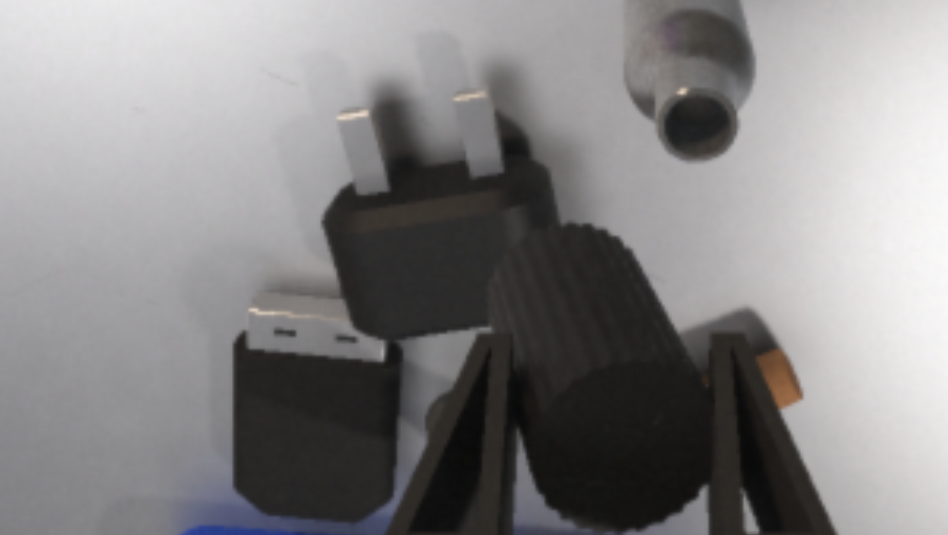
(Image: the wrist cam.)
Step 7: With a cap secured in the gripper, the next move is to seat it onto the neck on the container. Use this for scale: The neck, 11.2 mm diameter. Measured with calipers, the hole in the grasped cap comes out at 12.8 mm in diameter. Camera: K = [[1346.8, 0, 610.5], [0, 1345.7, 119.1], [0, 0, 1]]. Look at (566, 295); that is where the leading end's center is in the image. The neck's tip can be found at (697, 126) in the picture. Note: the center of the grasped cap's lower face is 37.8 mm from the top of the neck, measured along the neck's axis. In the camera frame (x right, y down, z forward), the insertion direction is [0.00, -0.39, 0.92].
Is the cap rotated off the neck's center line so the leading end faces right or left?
Left

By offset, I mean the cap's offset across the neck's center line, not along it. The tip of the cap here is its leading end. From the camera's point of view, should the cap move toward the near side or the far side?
Toward the near side.

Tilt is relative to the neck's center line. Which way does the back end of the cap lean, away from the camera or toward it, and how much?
Toward the camera, 4 degrees.

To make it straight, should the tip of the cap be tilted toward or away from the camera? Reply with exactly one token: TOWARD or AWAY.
TOWARD

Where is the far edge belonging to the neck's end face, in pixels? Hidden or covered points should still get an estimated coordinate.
(697, 163)

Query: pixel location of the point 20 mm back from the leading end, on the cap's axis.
(601, 383)

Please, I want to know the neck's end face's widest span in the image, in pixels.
82

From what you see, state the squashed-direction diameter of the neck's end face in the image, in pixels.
75

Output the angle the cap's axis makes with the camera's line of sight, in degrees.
27

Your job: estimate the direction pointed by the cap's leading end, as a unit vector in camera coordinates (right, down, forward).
[-0.20, -0.31, 0.93]

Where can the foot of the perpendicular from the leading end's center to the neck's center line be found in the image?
(716, 261)

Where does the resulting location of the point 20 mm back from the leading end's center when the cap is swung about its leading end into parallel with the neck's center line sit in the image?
(559, 400)
